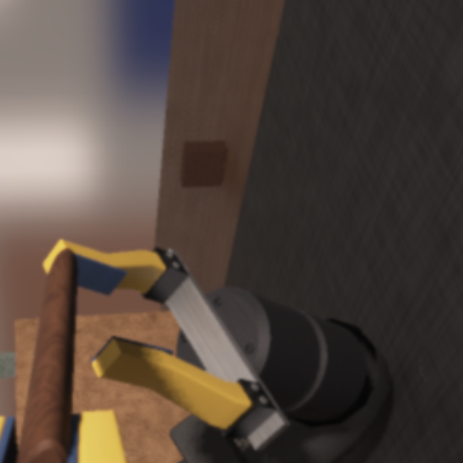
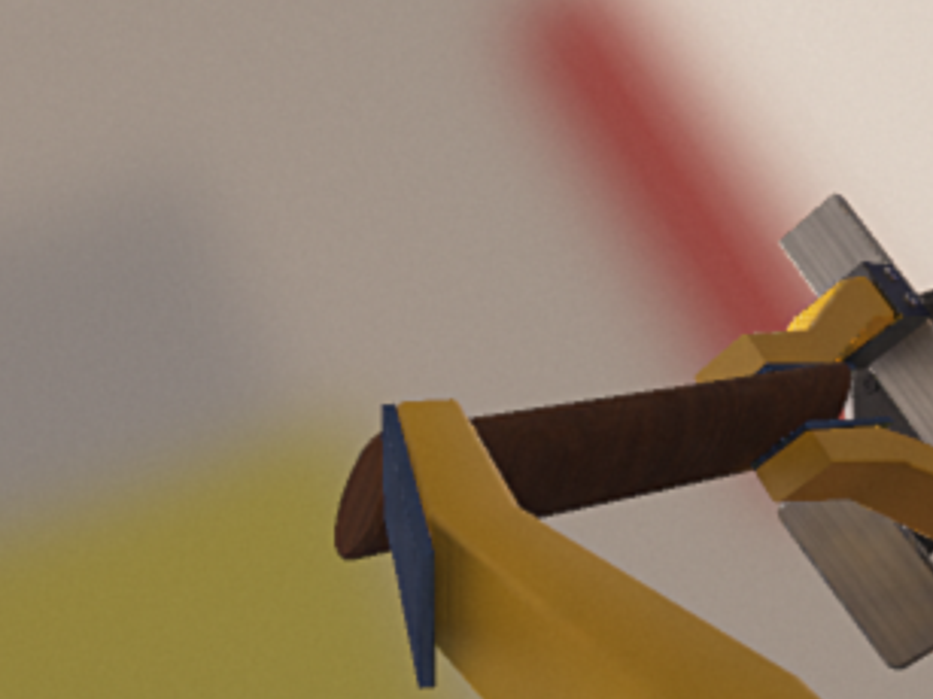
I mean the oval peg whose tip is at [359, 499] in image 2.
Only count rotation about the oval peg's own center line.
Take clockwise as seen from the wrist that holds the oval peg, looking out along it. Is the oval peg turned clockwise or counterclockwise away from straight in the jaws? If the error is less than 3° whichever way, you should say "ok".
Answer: Clockwise
